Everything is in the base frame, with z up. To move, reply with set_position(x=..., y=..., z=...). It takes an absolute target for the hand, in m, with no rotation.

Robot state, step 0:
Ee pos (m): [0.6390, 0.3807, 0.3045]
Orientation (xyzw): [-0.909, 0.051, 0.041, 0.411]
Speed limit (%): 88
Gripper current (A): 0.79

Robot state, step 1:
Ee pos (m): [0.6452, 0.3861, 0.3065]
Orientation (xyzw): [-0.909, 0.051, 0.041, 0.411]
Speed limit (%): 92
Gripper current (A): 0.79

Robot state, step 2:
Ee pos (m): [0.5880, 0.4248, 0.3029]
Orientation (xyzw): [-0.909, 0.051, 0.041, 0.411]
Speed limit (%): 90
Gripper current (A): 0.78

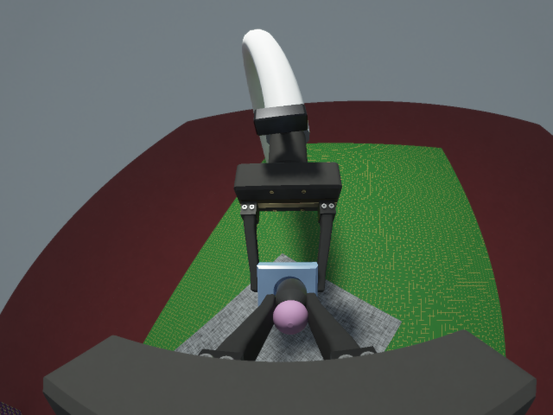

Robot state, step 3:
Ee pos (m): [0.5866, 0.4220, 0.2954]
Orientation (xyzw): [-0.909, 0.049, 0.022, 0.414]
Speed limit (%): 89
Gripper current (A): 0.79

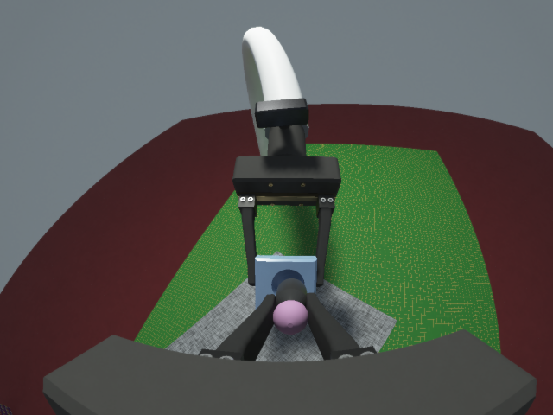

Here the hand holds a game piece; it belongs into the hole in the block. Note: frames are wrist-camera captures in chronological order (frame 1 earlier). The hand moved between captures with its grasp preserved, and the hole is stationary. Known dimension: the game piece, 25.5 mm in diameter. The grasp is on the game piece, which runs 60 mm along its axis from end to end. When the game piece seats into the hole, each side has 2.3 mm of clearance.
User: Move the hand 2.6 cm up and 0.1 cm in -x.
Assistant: set_position(x=0.5856, y=0.4220, z=0.3214)
